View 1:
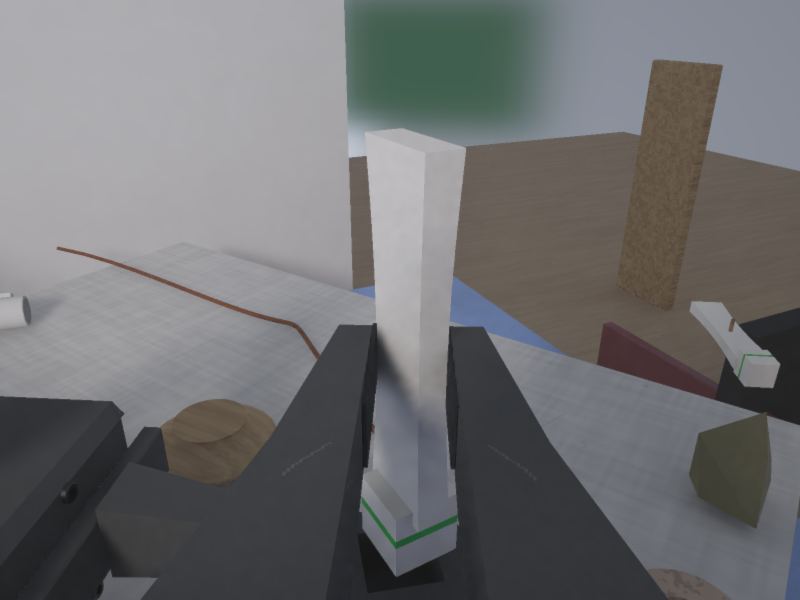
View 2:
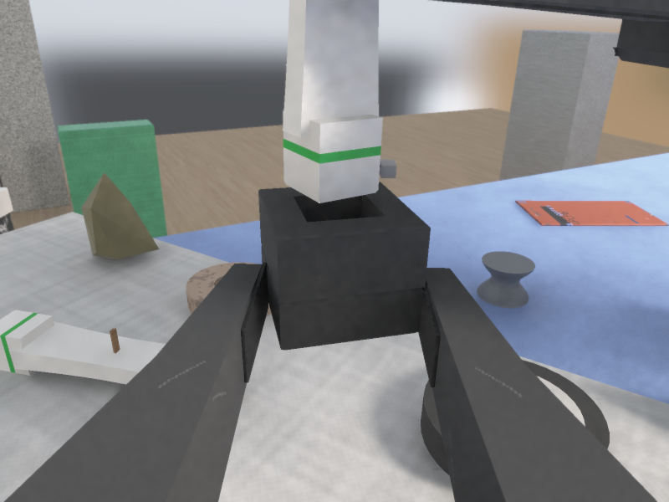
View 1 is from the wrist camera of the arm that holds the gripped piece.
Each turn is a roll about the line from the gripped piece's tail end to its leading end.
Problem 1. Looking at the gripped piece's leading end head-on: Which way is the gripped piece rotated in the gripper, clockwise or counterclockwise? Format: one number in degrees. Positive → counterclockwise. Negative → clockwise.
-31

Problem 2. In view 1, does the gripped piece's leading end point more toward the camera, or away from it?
away

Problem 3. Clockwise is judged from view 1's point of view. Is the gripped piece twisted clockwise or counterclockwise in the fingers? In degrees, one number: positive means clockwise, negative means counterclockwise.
-31
